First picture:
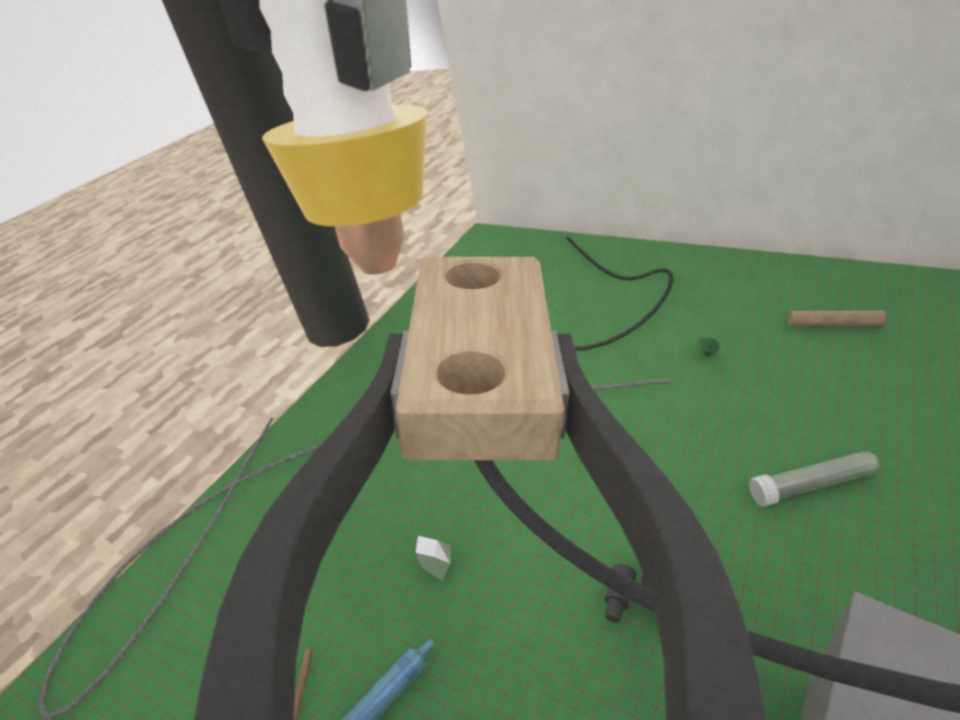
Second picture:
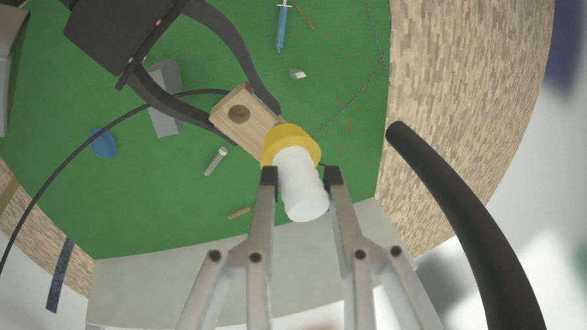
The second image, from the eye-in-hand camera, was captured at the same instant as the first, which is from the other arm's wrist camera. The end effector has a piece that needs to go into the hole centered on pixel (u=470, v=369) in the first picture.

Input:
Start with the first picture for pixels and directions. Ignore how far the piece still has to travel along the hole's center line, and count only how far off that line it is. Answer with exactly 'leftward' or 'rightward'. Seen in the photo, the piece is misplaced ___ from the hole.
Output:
leftward
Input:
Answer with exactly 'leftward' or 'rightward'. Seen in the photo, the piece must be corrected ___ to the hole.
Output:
rightward
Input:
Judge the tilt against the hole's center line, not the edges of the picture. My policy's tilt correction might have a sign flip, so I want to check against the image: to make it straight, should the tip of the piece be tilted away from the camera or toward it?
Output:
The tip should be tilted away from the camera.
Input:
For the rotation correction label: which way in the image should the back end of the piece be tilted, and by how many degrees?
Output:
Right, 6°
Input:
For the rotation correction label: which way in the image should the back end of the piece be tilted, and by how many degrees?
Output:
Right, 6°
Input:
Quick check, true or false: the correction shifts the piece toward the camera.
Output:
True
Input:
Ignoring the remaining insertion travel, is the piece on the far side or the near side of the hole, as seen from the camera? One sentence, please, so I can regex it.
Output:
It is on the far side.
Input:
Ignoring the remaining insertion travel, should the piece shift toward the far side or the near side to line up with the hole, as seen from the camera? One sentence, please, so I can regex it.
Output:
It should shift toward the near side.
